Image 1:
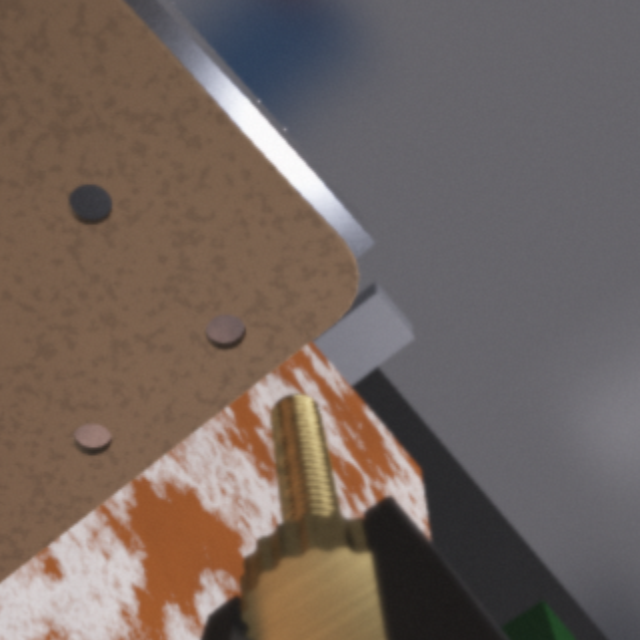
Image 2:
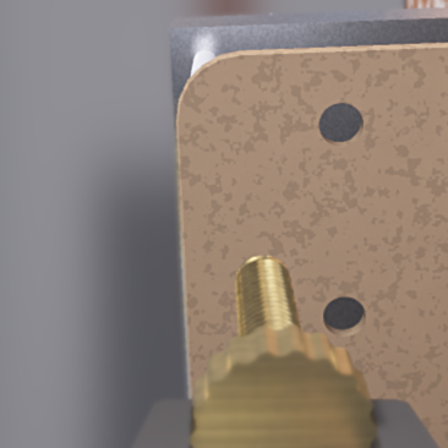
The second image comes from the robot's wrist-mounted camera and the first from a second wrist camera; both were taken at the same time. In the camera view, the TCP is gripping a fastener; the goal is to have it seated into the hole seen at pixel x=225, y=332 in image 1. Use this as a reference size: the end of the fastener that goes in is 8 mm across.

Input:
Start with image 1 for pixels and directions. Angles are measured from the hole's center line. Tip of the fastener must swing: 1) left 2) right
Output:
1

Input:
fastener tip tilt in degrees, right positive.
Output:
2

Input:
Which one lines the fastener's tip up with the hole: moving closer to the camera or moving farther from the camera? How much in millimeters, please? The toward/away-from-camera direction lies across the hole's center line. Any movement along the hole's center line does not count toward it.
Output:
16.2 mm farther

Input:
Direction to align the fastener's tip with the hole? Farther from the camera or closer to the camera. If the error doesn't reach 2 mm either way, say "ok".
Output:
Farther
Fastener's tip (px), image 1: (295, 413)
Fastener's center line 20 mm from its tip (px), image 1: (310, 506)
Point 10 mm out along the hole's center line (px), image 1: (228, 357)
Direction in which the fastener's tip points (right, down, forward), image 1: [-0.06, -0.42, 0.90]
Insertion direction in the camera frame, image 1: [-0.09, -0.42, 0.90]
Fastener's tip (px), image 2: (262, 280)
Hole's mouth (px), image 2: (341, 124)
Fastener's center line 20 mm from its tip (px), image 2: (272, 351)
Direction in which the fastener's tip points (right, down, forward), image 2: [-0.02, -0.21, 0.98]
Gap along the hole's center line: 54.0 mm
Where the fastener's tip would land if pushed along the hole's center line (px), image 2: (253, 166)
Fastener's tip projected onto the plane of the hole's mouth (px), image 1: (263, 258)

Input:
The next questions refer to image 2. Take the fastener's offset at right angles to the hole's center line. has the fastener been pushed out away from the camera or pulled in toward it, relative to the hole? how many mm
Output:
pushed out away from the camera, 3.9 mm
